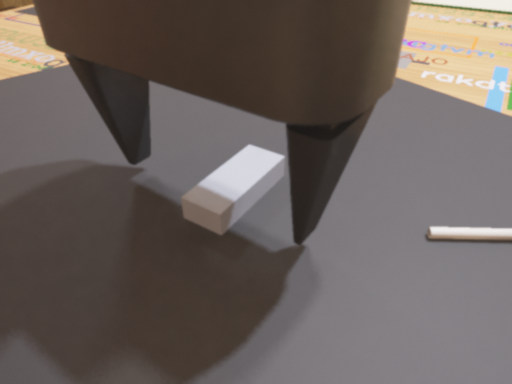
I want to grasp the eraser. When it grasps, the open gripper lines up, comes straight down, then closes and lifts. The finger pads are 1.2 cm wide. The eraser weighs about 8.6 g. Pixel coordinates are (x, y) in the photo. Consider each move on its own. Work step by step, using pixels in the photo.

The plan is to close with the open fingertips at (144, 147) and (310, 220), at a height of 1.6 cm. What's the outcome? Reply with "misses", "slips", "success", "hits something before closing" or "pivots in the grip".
Way in: clear.
Between the pads: nothing. They close 0.5 cm short of it.
Answer: misses

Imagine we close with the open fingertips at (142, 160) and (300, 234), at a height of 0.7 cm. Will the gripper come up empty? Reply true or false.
Way in: clear.
The fingers overlap it by 0.4 cm from their tips.
Width at the pads: 1.9 cm
Once gripped, the pads press on it head-on.
Weight: about 8.6 g
Center of mass: (236, 185), 1.2 cm horizontally from the middle of where it's gripped
The pads can hold that.
Answer: false

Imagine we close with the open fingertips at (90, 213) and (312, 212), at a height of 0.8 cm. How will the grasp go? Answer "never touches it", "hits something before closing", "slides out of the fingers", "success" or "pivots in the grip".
Way in: clear.
The fingers overlap it by 0.2 cm from their tips.
They meet a corner or a slope.
That's too steep for friction to hold.
Answer: slides out of the fingers

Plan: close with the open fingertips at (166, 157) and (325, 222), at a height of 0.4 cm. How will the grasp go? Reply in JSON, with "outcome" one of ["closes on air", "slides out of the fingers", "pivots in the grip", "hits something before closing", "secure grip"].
Way in: clear.
The fingers overlap it by 0.7 cm from their tips.
Width at the pads: 1.9 cm
Once gripped, the pads press on it head-on.
Weight: about 8.6 g
Center of mass: (236, 185), 0.2 cm horizontally from the middle of where it's gripped
The pads can hold that.
Answer: {"outcome": "secure grip"}

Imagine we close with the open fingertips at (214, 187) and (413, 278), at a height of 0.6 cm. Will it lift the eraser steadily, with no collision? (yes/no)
Way in: a finger hits the eraser at (219, 173).
Answer: no
